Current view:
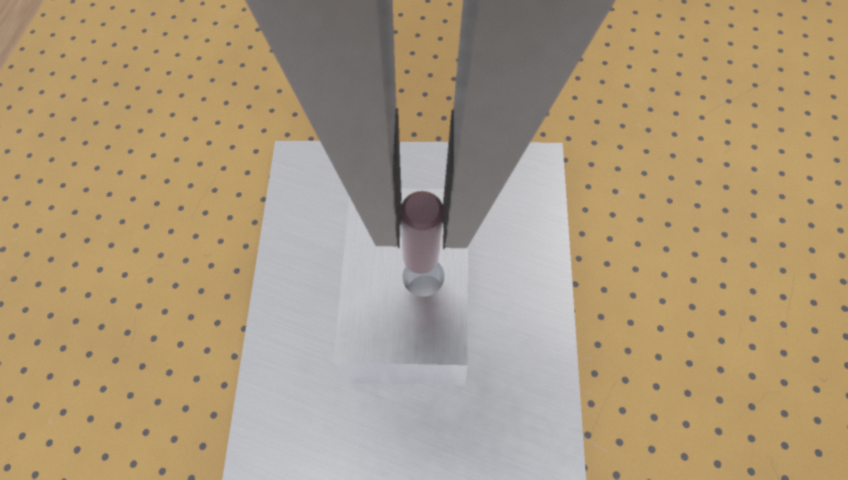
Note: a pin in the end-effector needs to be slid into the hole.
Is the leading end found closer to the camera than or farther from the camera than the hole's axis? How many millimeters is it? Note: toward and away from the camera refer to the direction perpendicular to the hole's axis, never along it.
0 mm
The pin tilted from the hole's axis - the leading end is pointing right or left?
left
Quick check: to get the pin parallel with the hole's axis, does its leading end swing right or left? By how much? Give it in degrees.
2.8 deg right
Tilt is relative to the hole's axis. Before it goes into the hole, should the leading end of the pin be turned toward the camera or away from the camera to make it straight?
toward
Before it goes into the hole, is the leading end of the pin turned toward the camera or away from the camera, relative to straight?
away
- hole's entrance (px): (423, 276)
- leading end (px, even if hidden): (420, 258)
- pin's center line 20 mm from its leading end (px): (421, 232)
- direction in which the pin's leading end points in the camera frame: [-0.01, 0.37, 0.93]
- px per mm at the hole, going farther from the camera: 2.9
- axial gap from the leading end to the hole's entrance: 15 mm
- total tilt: 3.9 deg
